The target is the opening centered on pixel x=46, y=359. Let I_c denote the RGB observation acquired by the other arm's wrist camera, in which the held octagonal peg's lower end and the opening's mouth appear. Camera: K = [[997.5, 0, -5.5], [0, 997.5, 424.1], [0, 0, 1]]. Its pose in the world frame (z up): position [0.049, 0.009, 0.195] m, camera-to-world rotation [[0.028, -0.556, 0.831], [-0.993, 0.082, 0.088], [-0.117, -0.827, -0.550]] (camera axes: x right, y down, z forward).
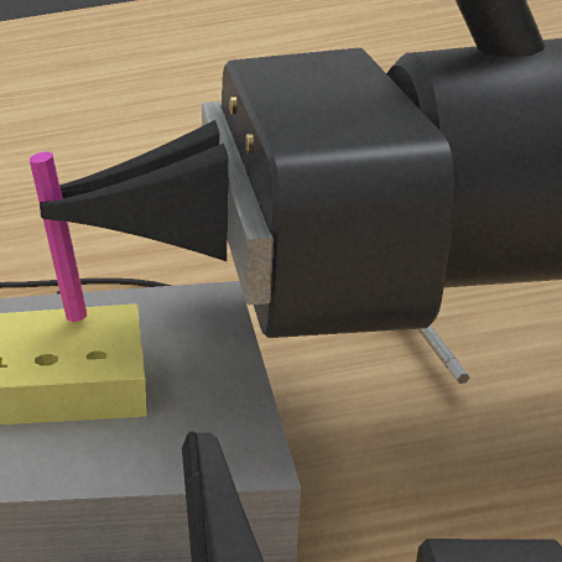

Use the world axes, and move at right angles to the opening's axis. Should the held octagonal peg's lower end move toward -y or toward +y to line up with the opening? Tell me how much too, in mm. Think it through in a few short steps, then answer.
Move to the right ≈ -10.5 mm, along [0.02, -1.00, 0.00]
Move away from the viewer ≈ -21.4 mm, along [1.00, 0.02, 0.00]
y: -10.5 × -1.0 + -21.4 × 0.02 = 10.1 mm
=> 10.1 mm +y

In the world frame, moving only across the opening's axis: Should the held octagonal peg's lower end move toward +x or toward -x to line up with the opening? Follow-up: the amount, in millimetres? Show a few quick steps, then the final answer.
Move to the right ≈ -10.5 mm, along [0.02, -1.00, 0.00]
Move away from the viewer ≈ -21.4 mm, along [1.00, 0.02, 0.00]
x: -10.5 × 0.02 + -21.4 × 1.0 = -21.6 mm
=> 21.6 mm -x

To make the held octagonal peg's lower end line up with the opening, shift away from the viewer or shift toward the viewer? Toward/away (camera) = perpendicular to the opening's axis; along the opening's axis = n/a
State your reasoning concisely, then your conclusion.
Leading end at (76, 315), opening at (46, 359)
Gap along the axis ≈ 2.5 mm
Pushed straight in, it lands at (77, 322)
Its miss has a component of 33.6 px away from the viewer
Scale that way ≈ 1.57 px/mm
Offset = 33.6 / 1.57 = 21.4 mm
=> toward

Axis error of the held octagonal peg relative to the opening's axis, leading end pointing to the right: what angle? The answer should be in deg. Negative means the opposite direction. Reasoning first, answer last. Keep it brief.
Leading end at (76, 315)
50 mm back along its center line: (44, 171)
If it were straight, that would be at (64, 162)
The difference has a component of 20.9 px to the left
At about 3.49 px/mm, that's 20.9 / 3.49 = 6.0 mm
Its top leans asin(6.0 / 50) = 7° that way, so its leading end points to the right
=> 7

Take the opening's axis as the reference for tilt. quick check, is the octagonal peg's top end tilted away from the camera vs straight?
no

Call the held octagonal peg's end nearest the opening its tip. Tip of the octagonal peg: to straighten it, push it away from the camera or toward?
Toward

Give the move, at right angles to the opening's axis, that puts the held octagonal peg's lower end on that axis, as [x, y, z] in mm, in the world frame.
[-21.6, 10.1, 0.0]

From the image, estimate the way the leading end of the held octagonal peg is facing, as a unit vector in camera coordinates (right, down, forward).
[0.24, 0.76, 0.60]
